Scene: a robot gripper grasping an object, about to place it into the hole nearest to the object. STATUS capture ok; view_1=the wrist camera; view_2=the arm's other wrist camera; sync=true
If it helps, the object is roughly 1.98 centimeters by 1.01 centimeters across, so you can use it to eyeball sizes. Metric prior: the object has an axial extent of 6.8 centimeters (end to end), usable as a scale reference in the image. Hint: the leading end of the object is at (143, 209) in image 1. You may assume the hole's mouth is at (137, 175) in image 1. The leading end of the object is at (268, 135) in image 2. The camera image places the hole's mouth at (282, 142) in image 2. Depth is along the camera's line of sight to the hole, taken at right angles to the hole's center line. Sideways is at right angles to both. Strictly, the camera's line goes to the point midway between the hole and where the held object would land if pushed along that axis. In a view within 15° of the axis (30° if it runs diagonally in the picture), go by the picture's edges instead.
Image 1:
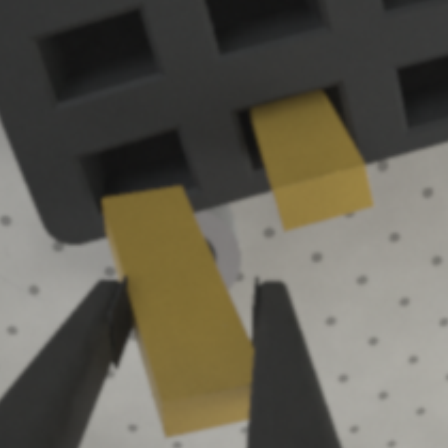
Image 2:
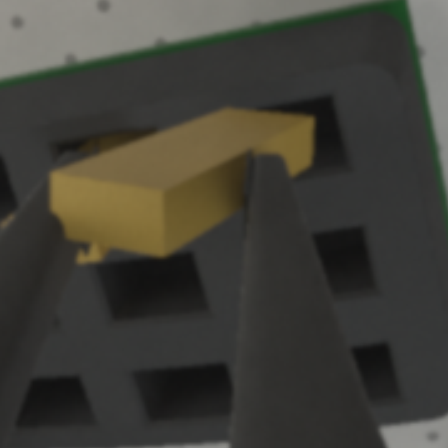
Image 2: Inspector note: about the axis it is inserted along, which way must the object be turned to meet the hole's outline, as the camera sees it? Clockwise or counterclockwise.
counterclockwise

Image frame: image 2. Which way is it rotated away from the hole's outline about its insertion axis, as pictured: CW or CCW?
CW

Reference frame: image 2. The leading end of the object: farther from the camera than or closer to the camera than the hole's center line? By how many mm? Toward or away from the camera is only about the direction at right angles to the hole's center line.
3.9 mm closer

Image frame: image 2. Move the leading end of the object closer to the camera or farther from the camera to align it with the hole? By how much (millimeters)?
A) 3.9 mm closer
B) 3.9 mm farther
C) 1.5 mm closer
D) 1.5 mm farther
B

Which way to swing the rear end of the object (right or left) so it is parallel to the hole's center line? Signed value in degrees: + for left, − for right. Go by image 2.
-14

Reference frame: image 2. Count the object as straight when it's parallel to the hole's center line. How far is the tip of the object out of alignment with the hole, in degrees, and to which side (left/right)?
14 degrees, right

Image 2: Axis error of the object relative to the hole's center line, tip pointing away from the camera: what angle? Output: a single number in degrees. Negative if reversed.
3

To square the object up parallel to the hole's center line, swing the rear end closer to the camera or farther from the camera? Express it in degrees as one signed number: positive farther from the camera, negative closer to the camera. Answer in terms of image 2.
3
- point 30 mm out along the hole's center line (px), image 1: (132, 229)
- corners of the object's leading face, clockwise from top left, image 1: (102, 198), (181, 185), (183, 219), (105, 232)
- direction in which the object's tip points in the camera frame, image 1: [-0.32, -0.52, 0.79]
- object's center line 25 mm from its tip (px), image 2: (221, 158)
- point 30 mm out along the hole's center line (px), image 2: (259, 193)
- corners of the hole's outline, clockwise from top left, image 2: (217, 117), (331, 96), (347, 166), (235, 185)
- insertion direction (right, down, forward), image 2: [0.16, -0.24, 0.96]
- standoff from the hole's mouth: 9.9 mm
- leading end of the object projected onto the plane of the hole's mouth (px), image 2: (276, 121)
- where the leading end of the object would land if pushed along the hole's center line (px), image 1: (144, 192)
